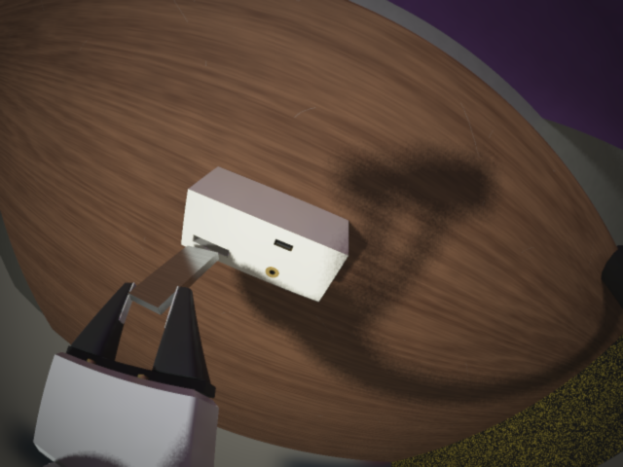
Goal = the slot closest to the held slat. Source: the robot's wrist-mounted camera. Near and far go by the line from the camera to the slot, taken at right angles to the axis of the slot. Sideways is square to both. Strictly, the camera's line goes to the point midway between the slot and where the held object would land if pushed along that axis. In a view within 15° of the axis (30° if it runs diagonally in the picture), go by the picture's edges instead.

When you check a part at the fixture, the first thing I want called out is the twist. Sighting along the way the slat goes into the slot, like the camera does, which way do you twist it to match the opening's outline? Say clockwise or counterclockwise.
clockwise
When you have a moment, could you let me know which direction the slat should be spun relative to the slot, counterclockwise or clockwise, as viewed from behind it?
Clockwise
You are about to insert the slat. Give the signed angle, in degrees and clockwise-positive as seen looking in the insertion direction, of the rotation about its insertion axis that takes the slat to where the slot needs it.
+22°
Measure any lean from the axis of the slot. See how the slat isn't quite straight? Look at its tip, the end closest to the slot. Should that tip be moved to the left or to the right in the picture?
Left
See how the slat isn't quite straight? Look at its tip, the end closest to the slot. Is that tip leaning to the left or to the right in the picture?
Right
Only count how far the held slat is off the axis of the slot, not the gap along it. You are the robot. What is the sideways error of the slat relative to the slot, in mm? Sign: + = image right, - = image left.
-1.7 mm
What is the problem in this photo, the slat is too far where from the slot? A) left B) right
A
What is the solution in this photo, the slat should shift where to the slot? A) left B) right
B
